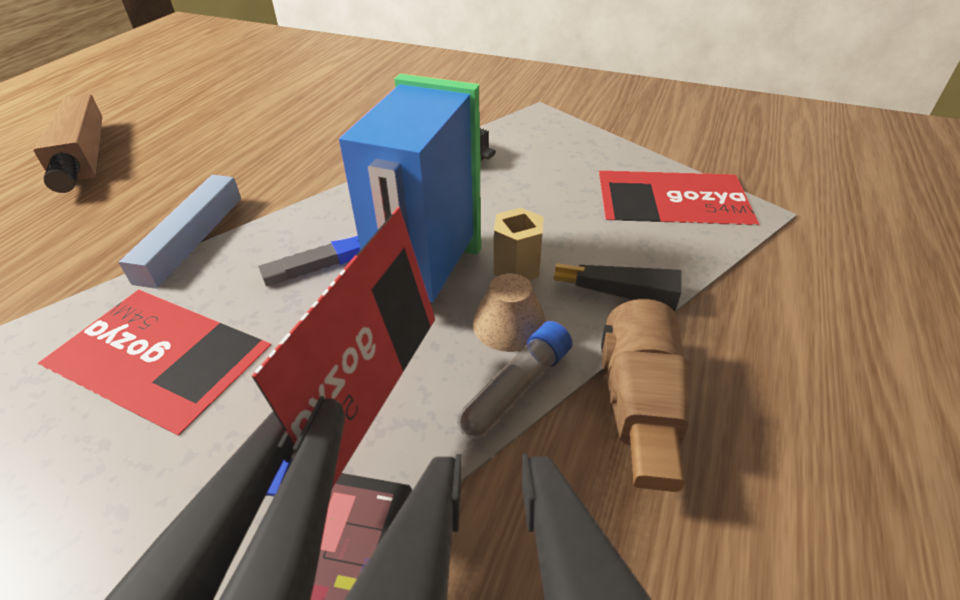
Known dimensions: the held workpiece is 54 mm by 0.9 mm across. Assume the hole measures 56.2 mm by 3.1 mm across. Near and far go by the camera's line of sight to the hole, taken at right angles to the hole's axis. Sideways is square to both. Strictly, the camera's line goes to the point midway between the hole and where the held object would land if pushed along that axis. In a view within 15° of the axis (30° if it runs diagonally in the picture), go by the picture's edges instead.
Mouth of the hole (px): (390, 237)
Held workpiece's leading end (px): (418, 267)
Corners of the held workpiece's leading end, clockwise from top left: (398, 210), (400, 210), (434, 316), (433, 316)
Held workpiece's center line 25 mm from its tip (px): (389, 307)
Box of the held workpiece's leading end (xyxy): [398, 210, 434, 316]
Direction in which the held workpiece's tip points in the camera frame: [0.34, -0.62, 0.70]
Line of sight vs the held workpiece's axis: 45.9°
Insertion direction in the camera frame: [0.33, -0.65, 0.69]
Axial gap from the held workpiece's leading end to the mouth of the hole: 12.0 mm
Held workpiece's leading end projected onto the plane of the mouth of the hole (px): (430, 249)
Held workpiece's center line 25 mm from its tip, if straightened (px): (389, 309)
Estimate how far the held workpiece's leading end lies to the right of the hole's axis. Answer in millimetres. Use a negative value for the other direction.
15.7
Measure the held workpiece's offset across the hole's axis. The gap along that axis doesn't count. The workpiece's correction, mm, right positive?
-15.7 mm
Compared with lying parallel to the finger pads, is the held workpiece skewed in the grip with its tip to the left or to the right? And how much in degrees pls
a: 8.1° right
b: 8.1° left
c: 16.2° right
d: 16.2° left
a
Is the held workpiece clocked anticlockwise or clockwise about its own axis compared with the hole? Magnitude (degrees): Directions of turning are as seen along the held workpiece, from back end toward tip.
11.9° anticlockwise
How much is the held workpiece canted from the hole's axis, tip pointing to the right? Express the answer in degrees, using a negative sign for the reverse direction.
1.2
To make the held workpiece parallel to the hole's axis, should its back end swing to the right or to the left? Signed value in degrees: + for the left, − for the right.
-1.2
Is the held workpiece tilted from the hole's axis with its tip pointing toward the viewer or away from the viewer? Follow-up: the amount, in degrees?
1.0° away
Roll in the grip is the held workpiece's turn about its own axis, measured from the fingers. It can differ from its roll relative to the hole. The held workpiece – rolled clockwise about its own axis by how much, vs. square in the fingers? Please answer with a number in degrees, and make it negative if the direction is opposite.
-11.7
